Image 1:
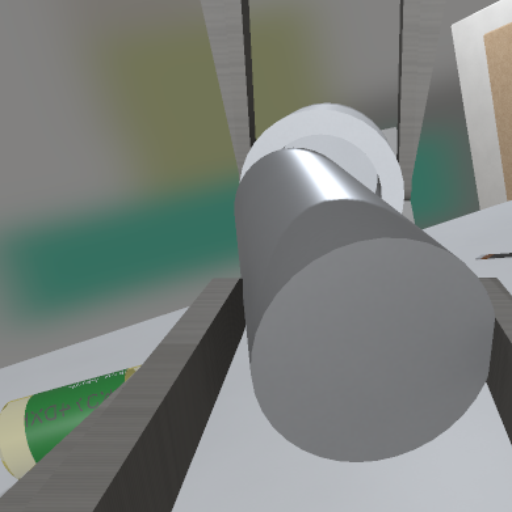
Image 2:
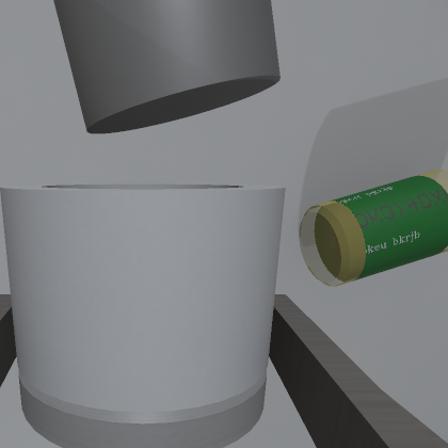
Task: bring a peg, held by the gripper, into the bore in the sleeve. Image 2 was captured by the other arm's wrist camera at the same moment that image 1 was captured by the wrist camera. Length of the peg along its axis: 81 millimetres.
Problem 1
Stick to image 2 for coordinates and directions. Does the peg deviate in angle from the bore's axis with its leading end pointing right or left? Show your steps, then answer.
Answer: Leading end at (180,108)
10 mm back along its center line: (167,40)
If it were straight, that would be at (181,38)
The difference has a component of 14.6 px left
At about 6.36 px/mm, that's 14.6 / 6.36 = 2.3 mm
Its tail end leans asin(2.3 / 10) = 13° that way, so its leading end points right
Final answer: Right
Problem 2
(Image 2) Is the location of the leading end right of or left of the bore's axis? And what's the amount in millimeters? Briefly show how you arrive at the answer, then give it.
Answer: Leading end at (180,108), bore at (142,186)
Gap along the axis ≈ 12.2 mm
Pushed straight in, it lands at (178,185)
Its miss has a component of 35.5 px right
Scale that way ≈ 5.8 px/mm
Offset = 35.5 / 5.8 = 6.1 mm
Final answer: Right, 6.1 mm
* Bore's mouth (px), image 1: (321,196)
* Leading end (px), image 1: (295,209)
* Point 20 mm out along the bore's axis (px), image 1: (317,213)
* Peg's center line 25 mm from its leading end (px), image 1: (310,236)
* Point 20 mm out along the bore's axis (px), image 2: (142,53)
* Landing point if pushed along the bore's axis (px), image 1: (300,199)
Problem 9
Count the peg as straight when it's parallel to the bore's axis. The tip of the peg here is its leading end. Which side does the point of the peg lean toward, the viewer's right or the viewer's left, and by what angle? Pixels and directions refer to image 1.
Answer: The viewer's left, 13°
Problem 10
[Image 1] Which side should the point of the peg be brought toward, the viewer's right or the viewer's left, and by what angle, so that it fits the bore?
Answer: The viewer's right, 13°
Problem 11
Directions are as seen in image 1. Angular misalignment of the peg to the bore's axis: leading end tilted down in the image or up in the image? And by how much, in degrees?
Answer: 0°
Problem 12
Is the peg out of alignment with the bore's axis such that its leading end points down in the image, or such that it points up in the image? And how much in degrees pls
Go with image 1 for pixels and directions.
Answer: 0°
